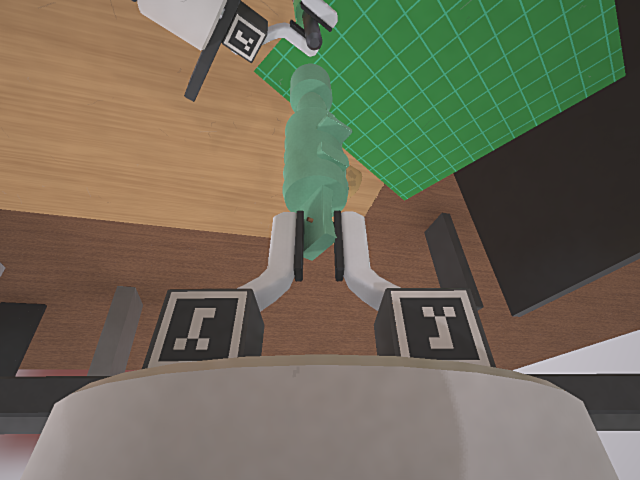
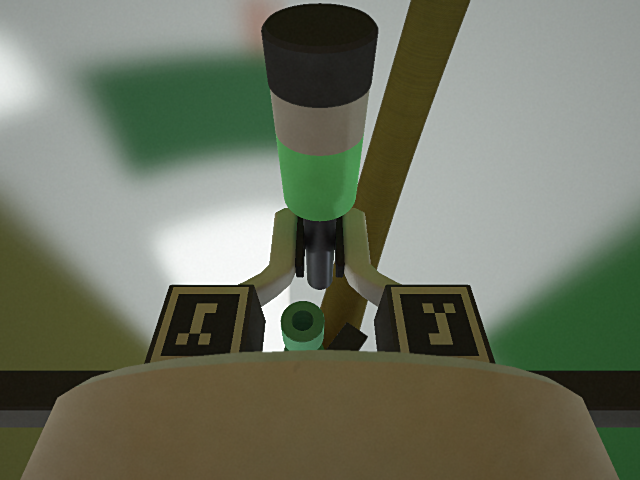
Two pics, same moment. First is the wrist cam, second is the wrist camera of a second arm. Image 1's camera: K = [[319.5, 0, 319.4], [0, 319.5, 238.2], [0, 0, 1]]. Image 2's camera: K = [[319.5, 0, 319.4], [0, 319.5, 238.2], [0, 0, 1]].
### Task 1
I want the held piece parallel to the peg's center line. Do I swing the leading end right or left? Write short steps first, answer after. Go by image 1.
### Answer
Leading end at (310, 84)
50 mm back along its center line: (314, 156)
If it were straight, that would be at (321, 157)
The difference has a component of 7.2 px left
At about 3.01 px/mm, that's 7.2 / 3.01 = 2.4 mm
Its tail end leans asin(2.4 / 50) = 3° that way, so its leading end points right
So: left

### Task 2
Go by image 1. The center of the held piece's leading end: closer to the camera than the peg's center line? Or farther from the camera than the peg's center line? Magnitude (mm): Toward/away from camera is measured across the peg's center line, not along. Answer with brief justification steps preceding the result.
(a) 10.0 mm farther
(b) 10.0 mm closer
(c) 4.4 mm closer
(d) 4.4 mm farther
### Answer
Image 1: leading end at (310, 84), peg at (314, 42)
Image 2: leading end at (302, 320), peg at (319, 281)
Let g be the gap along the axis, d the offset away from image 1's camera, and s the offset to the right in image 1
s ≈ -5.1 mm
In image 1 it looks 14.3 mm out along the axis: 0.35 g + 0.93 d + 0.04 s = 14.3
In image 2 it looks 14.9 mm out along the axis: 0.49 g - 0.63 d - 0.6 s = 14.9
Solving: g = 29.8 mm, d = 4.4 mm
So: d

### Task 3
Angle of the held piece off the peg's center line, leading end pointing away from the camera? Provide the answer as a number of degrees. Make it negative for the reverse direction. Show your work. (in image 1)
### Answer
Leading end at (310, 84)
50 mm back along its center line: (314, 156)
If it were straight, that would be at (321, 157)
The difference has a component of 1.9 px closer to the camera
At about 2.46 px/mm, that's 1.9 / 2.46 = 0.8 mm
Its tail end leans asin(0.8 / 50) = 1° that way, so its leading end points farther from the camera
So: 1

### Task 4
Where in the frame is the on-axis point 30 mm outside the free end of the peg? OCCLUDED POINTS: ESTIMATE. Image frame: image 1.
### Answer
(320, 72)

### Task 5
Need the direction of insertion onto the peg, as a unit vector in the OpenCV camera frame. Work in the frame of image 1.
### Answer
[-0.09, -0.78, 0.62]

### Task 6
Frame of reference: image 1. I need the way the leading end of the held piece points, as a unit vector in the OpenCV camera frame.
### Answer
[-0.04, -0.78, 0.62]

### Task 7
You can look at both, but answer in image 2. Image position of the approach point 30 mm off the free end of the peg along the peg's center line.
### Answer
(319, 319)

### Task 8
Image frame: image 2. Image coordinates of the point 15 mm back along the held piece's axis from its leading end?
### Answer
(303, 336)

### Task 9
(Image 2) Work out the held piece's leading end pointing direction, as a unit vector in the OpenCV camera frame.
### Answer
[0.02, -0.64, -0.77]

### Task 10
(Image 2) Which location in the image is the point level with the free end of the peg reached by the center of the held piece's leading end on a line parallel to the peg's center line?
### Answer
(298, 282)

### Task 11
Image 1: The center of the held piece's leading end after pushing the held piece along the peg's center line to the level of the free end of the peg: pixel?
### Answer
(306, 54)
